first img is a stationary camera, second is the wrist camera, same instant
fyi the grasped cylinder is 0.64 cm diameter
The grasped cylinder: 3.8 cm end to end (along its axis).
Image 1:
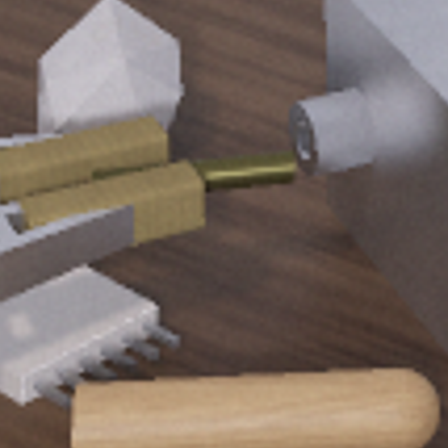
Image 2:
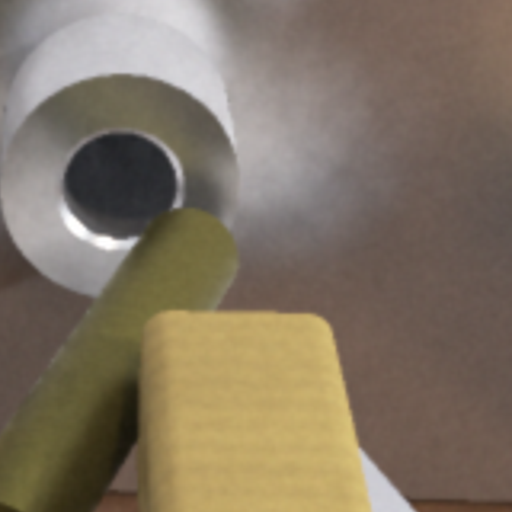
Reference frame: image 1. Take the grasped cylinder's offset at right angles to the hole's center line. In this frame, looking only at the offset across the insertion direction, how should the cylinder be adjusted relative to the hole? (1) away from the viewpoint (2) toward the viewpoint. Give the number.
1
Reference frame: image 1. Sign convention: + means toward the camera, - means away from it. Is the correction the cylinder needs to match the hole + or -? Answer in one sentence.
The correction is -.
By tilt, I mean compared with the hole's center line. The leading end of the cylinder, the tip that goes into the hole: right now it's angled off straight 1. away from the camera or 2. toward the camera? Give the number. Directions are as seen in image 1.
2
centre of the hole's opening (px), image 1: (302, 139)
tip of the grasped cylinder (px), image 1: (294, 166)
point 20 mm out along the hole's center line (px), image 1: (204, 162)
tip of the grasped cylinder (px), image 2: (188, 255)
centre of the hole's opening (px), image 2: (120, 189)
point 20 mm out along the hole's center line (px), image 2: (126, 321)
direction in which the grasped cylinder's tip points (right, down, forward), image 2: [0.32, -0.47, 0.82]
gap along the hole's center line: 3 mm
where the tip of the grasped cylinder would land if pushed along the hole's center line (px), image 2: (186, 233)
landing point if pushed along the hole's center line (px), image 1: (311, 162)
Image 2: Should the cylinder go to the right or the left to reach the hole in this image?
The left
